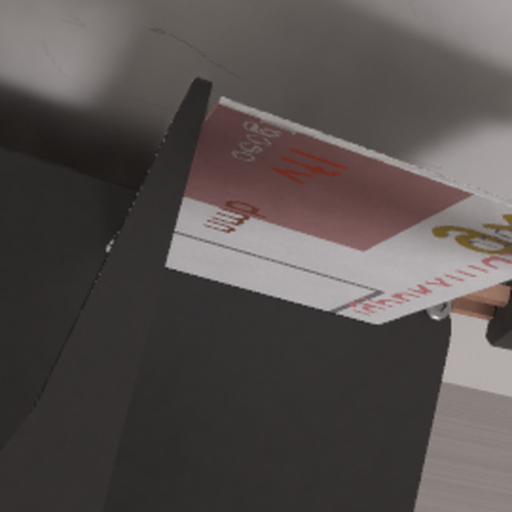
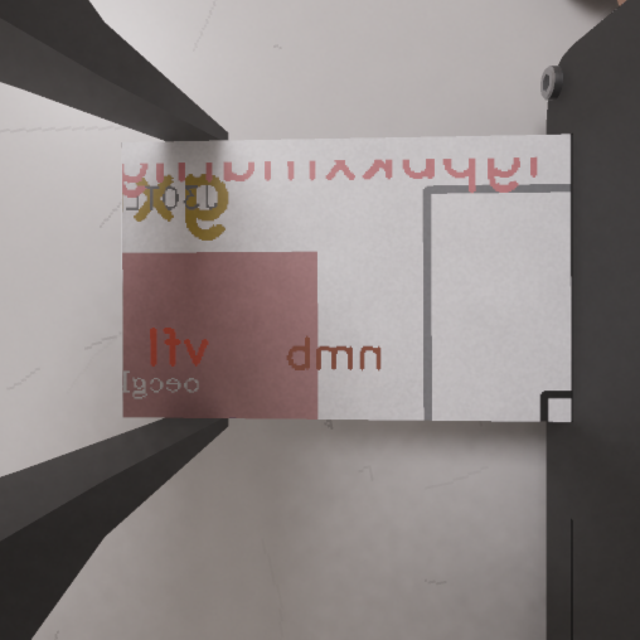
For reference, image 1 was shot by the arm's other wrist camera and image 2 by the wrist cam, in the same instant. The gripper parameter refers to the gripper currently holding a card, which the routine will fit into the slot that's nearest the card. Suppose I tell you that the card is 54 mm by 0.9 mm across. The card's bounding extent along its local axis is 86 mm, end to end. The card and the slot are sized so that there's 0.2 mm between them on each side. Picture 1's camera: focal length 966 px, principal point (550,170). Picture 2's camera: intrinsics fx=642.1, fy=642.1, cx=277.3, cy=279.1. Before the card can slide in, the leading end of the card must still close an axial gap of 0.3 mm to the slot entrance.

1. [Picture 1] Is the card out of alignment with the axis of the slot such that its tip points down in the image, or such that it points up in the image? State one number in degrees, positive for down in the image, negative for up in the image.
2

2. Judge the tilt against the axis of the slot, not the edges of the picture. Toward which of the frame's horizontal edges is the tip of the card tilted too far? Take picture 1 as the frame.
Toward the bottom edge
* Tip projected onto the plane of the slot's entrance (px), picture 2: (571,278)
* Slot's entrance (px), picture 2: (572,277)
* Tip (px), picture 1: (250,287)
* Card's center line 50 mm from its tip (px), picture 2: (305,279)
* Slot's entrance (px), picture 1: (250,288)

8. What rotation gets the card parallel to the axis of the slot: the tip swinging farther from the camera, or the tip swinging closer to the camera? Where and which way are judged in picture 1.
Farther
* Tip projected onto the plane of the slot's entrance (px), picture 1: (250,288)
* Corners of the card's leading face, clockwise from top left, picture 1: (115,248), (371,318), (370,323), (113,252)
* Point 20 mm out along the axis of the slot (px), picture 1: (279,276)
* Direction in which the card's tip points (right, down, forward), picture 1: [-0.52, 0.26, 0.81]
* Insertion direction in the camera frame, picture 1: [-0.52, 0.21, 0.83]
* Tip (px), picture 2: (570,278)
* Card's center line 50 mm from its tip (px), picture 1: (338,236)
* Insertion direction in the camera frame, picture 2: [1.00, 0.00, -0.01]
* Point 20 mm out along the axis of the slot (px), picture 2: (465,277)

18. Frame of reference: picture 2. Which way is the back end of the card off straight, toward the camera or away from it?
Away from the camera, by 3°.

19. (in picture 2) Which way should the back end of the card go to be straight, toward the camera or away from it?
Toward the camera, by 3°.

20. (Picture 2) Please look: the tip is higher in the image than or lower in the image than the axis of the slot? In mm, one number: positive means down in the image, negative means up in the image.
0.1
